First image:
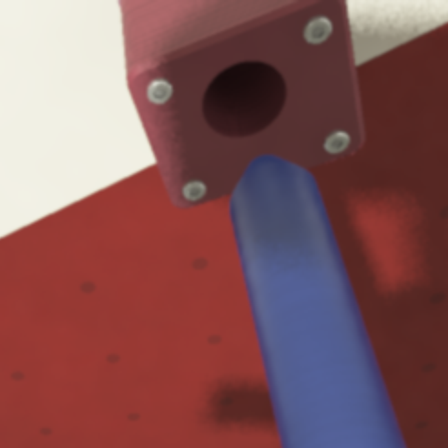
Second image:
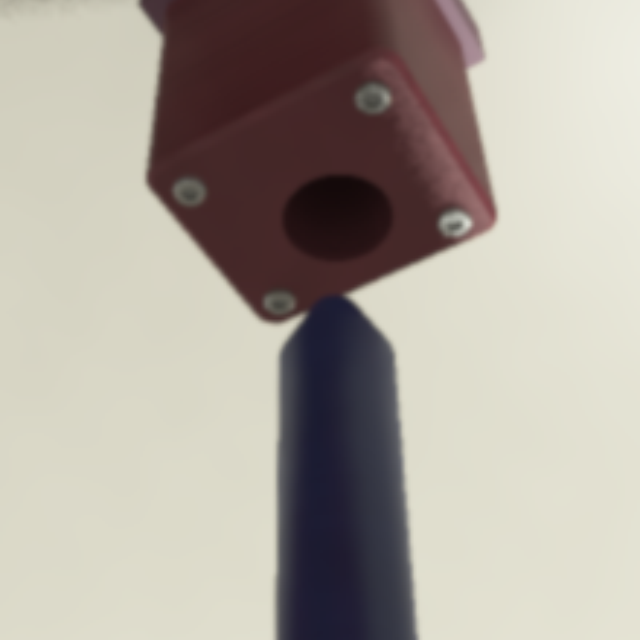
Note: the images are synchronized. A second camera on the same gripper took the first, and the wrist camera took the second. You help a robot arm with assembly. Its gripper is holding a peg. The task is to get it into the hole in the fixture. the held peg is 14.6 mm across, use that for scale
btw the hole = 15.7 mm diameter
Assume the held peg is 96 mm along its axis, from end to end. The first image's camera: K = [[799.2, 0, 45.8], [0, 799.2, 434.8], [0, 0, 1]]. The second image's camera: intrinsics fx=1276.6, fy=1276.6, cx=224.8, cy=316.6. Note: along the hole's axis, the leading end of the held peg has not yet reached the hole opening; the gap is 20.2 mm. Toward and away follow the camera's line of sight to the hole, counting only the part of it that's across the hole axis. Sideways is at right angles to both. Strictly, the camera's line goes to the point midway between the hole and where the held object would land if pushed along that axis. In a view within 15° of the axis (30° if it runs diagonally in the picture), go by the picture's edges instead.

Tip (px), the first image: (264, 170)
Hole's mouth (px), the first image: (243, 100)
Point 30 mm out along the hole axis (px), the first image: (267, 202)
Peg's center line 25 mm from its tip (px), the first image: (291, 266)
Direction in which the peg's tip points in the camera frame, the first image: [0.00, -0.80, 0.60]
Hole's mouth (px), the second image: (337, 219)
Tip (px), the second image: (334, 312)
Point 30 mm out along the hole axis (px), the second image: (347, 369)
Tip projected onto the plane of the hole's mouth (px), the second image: (329, 215)
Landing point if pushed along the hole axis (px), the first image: (248, 104)
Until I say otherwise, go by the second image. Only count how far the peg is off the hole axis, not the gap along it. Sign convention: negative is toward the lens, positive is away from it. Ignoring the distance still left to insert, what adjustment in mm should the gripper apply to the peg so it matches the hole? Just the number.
0.7
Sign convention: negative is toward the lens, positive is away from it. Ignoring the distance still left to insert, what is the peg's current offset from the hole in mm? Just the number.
-0.7
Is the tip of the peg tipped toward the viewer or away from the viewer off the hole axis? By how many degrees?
Toward, 1.4 degrees
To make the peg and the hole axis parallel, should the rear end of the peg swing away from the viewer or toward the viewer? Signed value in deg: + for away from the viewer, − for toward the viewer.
-1.4
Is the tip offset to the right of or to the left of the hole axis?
Left
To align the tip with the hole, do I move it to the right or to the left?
Right
